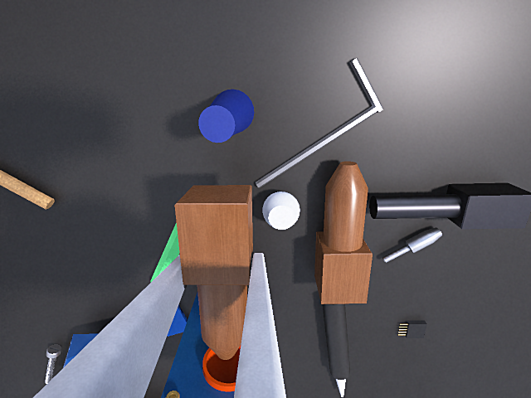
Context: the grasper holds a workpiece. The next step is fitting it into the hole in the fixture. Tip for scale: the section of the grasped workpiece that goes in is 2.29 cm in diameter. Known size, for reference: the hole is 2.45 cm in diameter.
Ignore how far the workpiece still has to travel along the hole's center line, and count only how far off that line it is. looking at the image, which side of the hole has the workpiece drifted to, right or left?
left

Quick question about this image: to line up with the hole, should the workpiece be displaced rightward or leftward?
It should be displaced rightward.

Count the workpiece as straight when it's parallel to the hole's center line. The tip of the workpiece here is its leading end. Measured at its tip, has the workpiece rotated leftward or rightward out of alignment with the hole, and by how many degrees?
Rightward, 5°

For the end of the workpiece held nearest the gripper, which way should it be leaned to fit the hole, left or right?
right

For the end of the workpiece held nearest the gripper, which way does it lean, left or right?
left

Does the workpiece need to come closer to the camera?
No.

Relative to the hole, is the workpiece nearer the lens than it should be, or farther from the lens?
Nearer

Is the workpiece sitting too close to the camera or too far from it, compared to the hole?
Too close

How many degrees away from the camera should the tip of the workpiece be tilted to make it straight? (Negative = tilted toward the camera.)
5°

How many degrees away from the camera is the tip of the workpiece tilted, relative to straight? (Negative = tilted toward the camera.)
-5°

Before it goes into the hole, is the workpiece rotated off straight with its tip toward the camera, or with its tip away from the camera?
It's rotated with its tip toward the camera.
